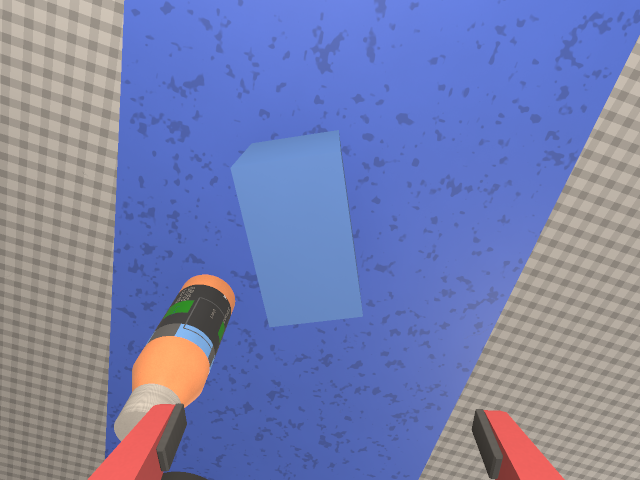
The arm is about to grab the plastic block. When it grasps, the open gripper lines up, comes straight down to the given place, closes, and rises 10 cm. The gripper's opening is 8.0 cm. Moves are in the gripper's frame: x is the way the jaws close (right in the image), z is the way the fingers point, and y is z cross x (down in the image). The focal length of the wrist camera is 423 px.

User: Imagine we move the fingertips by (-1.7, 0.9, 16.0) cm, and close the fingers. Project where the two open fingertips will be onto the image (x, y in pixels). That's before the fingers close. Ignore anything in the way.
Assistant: (241, 226) and (366, 227)

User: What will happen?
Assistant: It's held firmly, and lifts cleanly.
